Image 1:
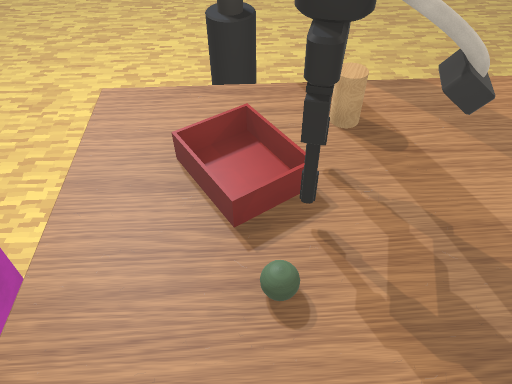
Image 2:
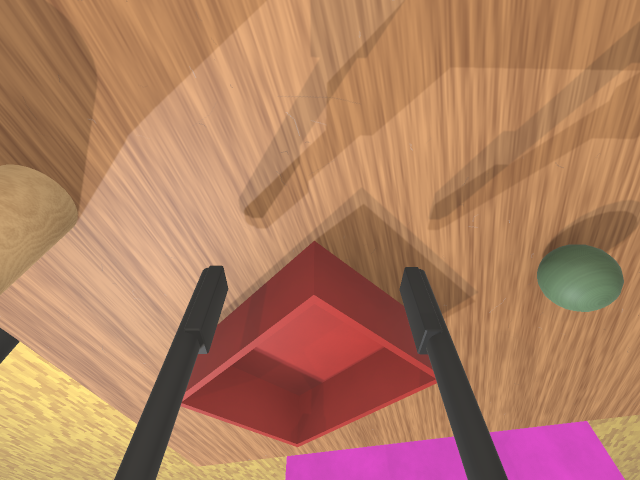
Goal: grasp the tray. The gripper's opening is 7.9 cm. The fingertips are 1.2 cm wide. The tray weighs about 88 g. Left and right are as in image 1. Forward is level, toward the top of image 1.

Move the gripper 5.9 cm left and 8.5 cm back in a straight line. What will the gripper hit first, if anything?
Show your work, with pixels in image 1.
Path of the gripper's tip: (313, 168) to (256, 234)
Height above the table: 2.7 cm to 2.7 cm
After 2.7 cm, a finger hits the tray at (301, 148).
Answer: The tray
